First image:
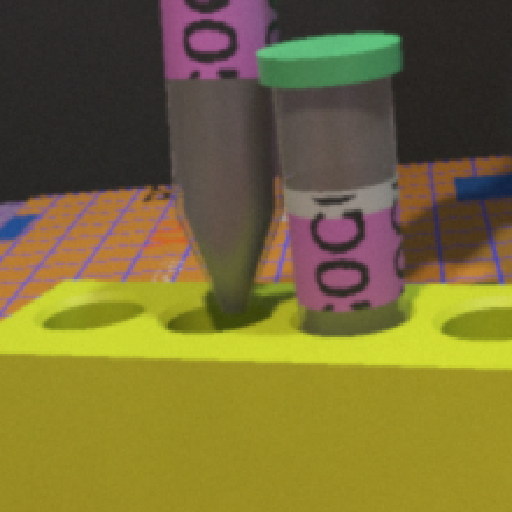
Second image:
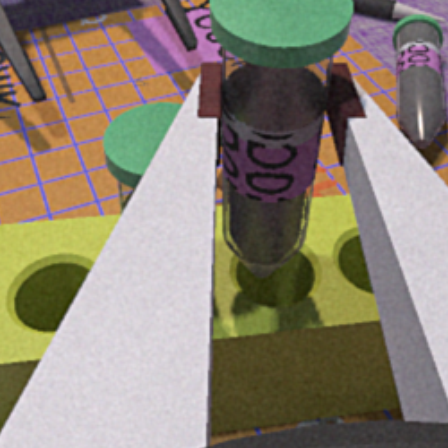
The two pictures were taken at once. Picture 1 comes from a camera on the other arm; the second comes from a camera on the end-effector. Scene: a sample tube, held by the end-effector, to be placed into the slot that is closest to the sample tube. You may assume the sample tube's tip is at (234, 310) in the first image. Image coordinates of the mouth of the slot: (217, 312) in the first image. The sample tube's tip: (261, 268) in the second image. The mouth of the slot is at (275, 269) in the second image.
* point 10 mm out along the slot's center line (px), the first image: (211, 271)
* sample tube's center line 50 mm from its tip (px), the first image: (223, 87)
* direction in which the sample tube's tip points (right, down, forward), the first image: [0.02, 0.92, 0.39]
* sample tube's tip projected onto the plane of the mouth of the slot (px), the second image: (261, 269)
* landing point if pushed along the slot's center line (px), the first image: (235, 313)
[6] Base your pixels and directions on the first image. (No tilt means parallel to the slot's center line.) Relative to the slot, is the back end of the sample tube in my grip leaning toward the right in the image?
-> Yes
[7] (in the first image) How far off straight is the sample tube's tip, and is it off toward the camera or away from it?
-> 6.4°, toward the camera
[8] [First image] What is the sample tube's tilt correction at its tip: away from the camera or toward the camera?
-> The tip needs 6.4° away from the camera.
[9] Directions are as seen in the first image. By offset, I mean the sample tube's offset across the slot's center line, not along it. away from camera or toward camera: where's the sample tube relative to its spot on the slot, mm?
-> toward camera, 2.3 mm
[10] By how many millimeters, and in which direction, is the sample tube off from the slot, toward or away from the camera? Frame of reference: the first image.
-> 2.3 mm toward the camera
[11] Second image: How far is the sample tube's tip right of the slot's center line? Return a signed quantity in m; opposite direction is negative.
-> -0.0046
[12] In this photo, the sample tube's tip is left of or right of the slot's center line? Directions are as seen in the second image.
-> left
